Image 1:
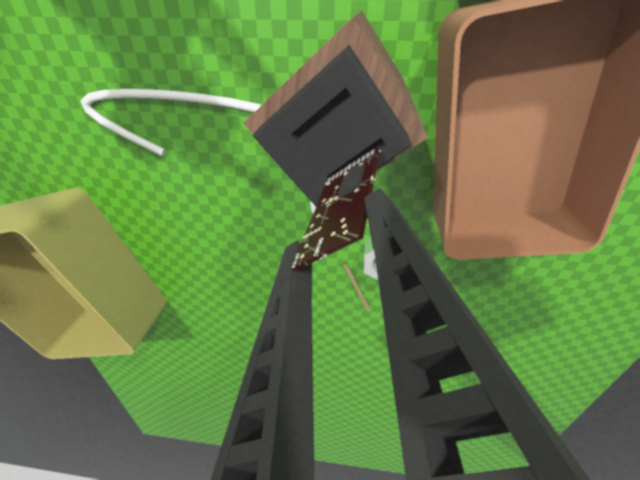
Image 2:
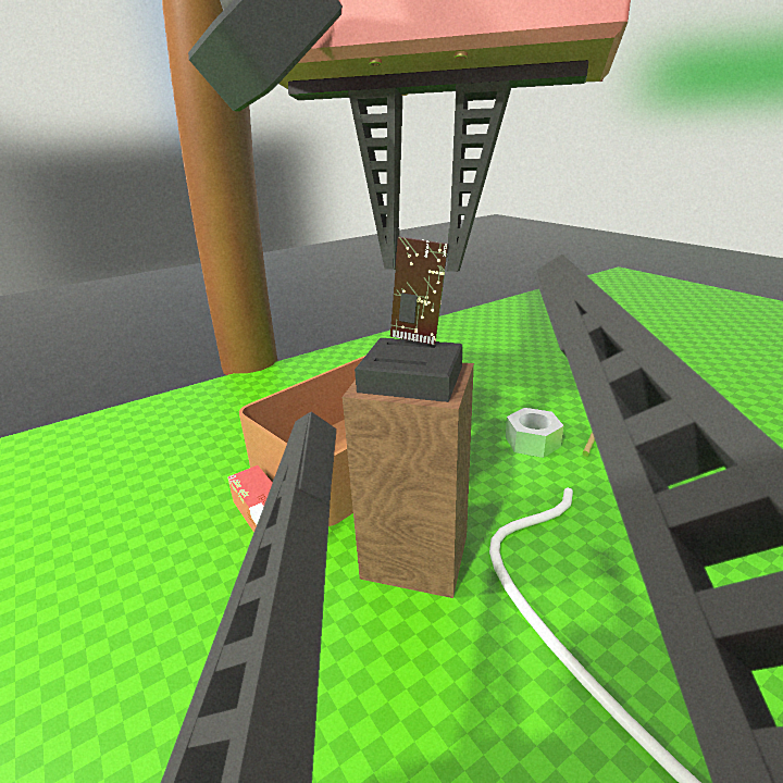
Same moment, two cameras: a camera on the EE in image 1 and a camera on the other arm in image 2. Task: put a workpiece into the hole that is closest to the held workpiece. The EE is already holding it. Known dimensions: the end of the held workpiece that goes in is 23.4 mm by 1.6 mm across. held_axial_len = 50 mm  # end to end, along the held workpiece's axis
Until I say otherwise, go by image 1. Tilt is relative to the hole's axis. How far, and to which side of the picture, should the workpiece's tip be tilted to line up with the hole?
5° to the left
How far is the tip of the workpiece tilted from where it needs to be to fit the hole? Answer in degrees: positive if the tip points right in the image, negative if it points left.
+5°
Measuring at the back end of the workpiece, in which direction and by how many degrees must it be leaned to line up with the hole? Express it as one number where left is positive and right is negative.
-5°
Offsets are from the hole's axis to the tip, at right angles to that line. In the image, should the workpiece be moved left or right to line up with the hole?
Right
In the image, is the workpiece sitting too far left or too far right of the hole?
Left
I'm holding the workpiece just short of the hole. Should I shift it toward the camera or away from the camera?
I should shift it toward the camera.
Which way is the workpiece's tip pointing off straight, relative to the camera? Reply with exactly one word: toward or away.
toward
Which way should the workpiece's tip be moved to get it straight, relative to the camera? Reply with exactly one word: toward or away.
away
